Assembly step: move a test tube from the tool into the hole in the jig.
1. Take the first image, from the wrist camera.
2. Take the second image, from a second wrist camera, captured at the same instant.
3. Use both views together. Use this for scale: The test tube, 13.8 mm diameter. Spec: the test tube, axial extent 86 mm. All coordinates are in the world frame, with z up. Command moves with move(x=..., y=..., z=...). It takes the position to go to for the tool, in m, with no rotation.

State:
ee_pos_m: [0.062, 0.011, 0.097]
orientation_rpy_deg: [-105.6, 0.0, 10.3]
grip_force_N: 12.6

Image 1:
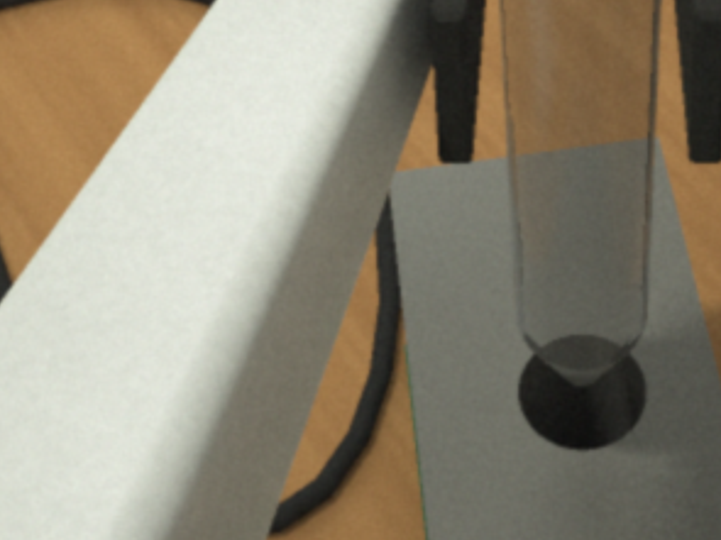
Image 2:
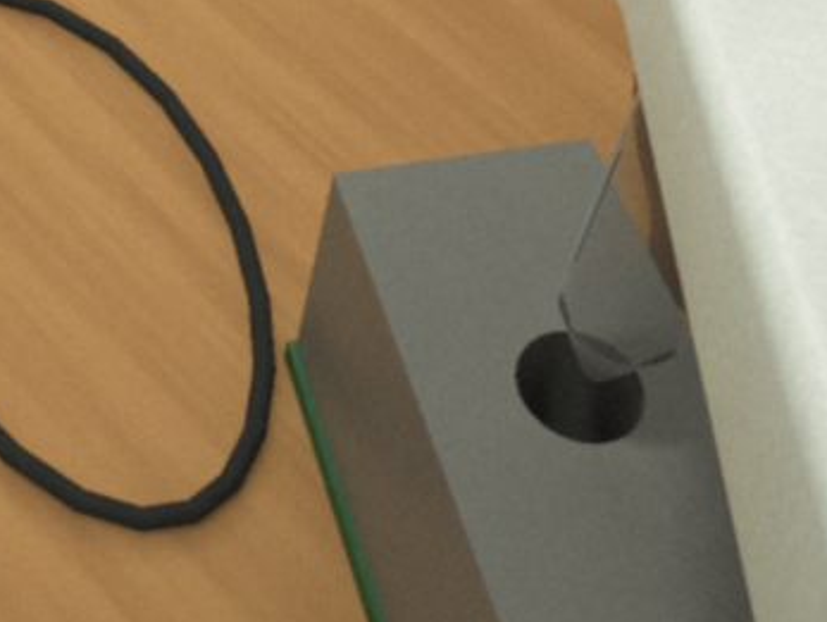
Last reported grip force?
12.6 N

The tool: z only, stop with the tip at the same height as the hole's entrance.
move(x=0.062, y=0.011, z=0.090)
